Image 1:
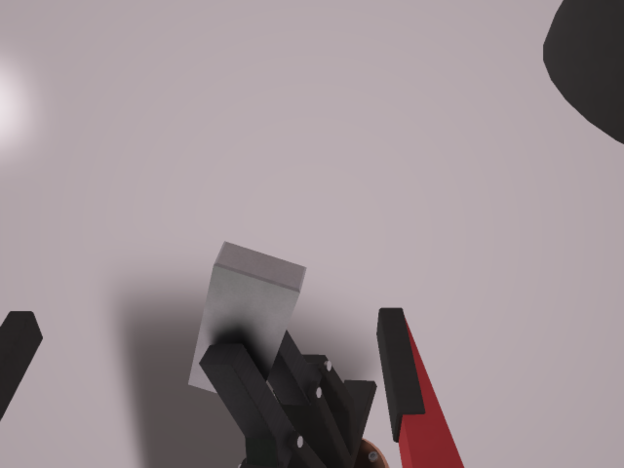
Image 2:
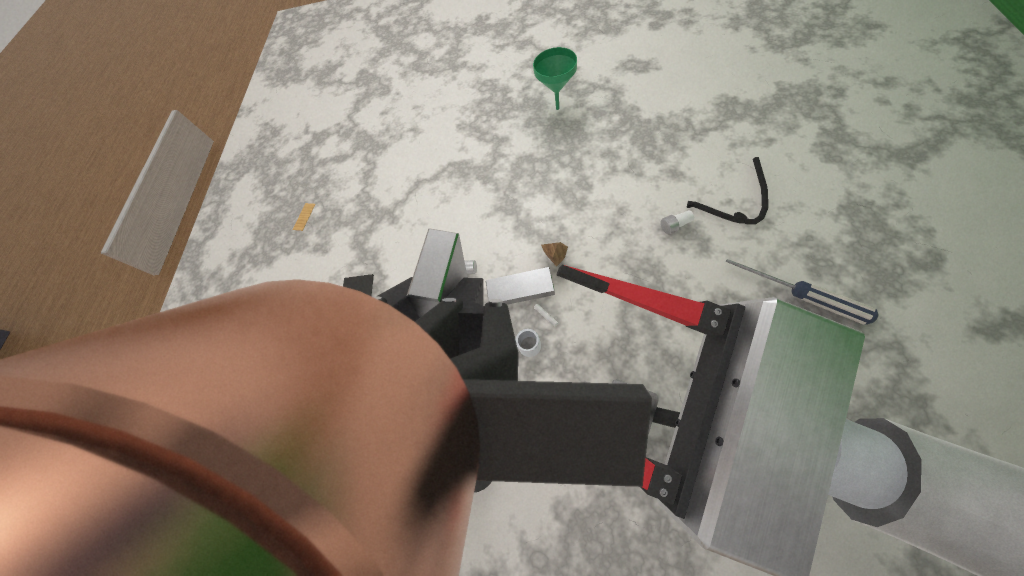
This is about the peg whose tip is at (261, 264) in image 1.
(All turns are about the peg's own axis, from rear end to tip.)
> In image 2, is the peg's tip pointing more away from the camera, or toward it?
away
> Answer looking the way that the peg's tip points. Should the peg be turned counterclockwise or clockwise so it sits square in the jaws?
counterclockwise
